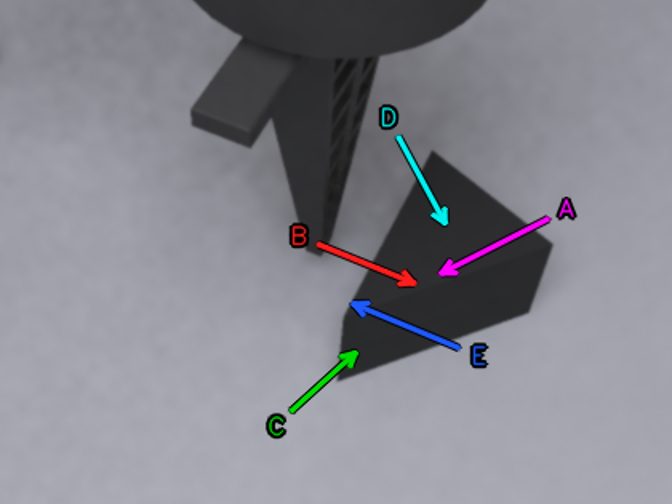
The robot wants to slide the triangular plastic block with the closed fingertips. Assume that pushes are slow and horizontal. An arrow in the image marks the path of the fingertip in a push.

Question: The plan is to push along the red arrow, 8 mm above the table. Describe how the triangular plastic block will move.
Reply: It slides along with almost no turn.

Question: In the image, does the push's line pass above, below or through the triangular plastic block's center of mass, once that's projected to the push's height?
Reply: Through it

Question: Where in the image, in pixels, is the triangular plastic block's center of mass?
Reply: [436, 270]

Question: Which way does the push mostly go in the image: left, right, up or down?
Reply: right

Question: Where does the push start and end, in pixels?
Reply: From [318, 244] to [413, 282]
